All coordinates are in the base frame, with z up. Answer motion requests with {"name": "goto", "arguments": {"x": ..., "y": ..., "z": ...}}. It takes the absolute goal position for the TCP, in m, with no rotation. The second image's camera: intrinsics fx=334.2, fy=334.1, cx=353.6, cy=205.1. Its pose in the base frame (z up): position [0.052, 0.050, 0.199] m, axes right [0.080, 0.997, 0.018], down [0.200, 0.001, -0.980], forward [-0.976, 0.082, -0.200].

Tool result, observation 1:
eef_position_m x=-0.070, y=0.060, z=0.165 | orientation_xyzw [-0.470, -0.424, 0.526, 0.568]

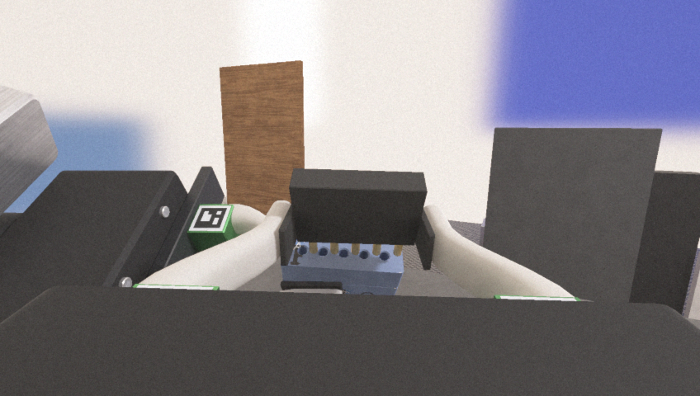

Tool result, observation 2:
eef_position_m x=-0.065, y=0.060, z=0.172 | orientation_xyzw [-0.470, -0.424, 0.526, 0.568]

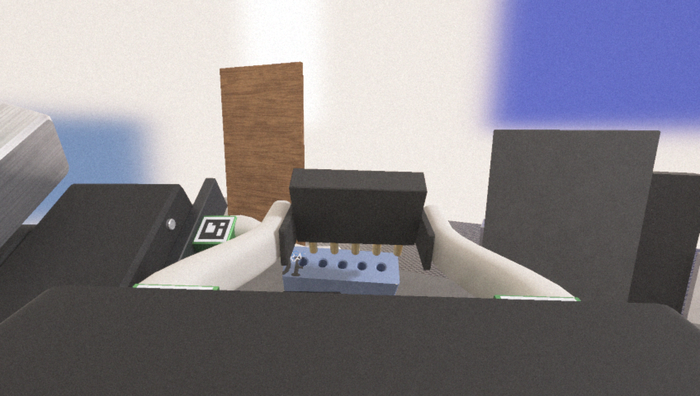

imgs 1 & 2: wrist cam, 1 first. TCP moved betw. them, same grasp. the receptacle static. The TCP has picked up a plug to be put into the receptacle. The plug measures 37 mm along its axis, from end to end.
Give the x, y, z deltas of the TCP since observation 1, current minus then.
x=0.005, y=0.000, z=0.007
